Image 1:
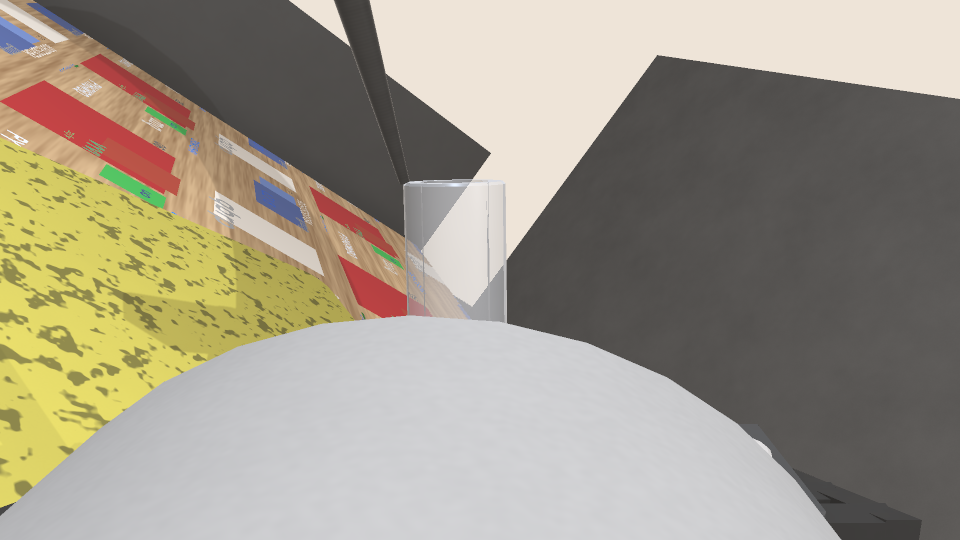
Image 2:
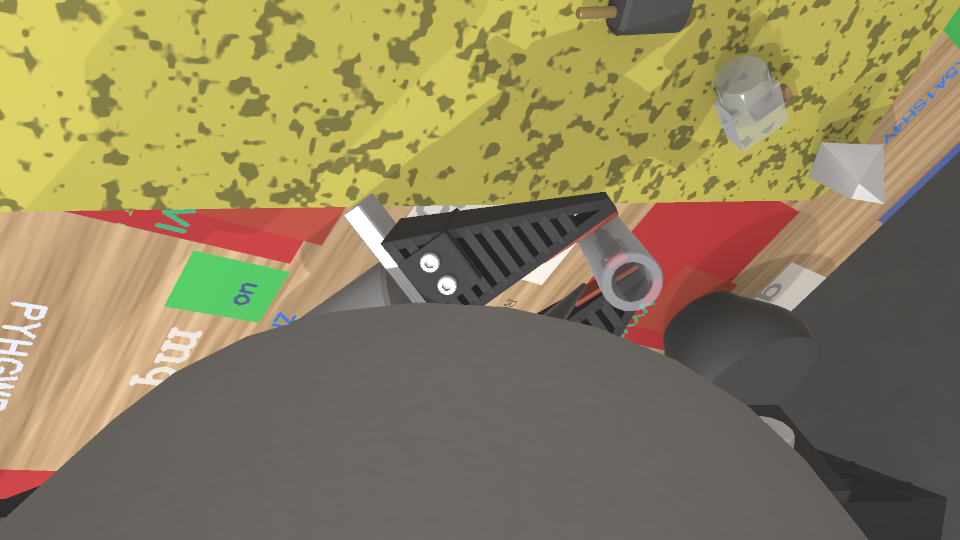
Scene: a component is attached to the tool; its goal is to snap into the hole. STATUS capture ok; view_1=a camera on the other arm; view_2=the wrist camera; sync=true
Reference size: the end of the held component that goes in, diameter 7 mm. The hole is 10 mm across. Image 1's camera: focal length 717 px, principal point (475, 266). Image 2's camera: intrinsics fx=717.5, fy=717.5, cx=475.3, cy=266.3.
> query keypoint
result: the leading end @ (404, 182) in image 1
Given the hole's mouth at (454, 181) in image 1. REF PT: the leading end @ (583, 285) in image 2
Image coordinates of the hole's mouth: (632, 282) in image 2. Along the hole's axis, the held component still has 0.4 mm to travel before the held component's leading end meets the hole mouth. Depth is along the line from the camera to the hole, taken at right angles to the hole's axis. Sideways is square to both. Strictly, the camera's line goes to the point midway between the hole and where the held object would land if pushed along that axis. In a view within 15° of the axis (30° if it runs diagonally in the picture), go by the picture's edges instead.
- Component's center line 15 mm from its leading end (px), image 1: (372, 71)
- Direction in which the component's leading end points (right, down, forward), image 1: [0.22, 0.87, 0.43]
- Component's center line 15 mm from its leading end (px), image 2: (567, 304)
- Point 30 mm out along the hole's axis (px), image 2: (659, 324)
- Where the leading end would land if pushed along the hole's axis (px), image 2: (583, 285)
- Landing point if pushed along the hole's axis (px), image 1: (404, 185)

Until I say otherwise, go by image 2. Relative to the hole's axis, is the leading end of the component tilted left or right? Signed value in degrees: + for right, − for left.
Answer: 18

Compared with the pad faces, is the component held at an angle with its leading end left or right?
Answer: Right

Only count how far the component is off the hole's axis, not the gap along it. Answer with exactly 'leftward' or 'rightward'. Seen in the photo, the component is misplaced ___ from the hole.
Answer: leftward

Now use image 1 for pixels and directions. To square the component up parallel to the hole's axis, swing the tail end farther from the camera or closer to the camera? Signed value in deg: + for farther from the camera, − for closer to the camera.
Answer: 16

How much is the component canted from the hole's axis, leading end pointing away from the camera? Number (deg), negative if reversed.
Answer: 16
